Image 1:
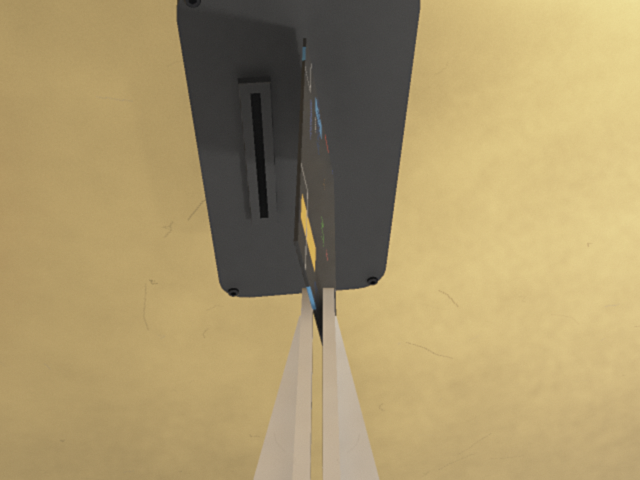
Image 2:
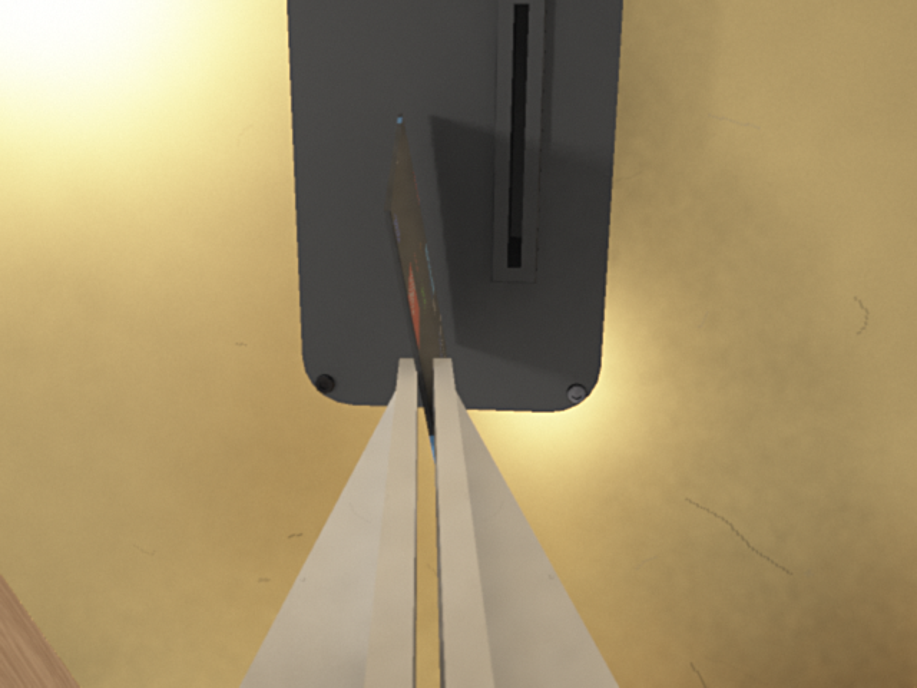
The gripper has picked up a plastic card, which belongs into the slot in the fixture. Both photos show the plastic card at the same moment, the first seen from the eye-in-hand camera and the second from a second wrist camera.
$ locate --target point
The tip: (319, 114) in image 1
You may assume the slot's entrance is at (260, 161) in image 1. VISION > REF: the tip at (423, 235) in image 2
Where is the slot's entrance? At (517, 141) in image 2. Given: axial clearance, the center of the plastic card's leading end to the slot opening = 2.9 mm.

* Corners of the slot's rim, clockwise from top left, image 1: (250, 93), (260, 92), (268, 217), (260, 218)
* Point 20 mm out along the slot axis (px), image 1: (263, 201)
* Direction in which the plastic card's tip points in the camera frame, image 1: [0.01, -0.70, 0.72]
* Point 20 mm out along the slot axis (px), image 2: (515, 152)
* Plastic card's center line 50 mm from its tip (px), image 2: (424, 311)
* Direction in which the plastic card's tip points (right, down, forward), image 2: [-0.02, -0.37, 0.93]
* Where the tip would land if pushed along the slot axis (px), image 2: (424, 232)
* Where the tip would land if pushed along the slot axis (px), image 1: (318, 109)
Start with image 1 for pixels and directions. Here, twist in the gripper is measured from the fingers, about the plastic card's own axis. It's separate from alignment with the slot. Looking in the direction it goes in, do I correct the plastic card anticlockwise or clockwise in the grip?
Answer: clockwise
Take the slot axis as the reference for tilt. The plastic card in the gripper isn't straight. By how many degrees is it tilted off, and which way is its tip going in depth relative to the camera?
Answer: 3.9°, tip away from the camera
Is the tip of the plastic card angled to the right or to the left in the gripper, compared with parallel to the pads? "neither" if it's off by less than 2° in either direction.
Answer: neither
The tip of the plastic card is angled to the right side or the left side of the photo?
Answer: It is angled to the right side.
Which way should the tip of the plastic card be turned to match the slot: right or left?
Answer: Left
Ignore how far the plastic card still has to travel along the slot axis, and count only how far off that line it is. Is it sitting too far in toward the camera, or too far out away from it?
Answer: Too far in toward the camera
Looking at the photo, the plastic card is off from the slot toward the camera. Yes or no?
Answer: Yes
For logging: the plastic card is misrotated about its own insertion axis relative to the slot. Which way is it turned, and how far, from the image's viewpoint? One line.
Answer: counterclockwise 10.0 degrees
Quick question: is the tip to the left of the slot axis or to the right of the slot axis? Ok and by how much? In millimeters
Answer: Right, 21.7 mm
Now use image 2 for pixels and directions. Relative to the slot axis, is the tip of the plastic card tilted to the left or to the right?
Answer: Left
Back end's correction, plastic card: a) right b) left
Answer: b
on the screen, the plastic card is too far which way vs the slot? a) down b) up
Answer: a
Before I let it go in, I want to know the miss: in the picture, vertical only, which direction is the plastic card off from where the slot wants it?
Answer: Down
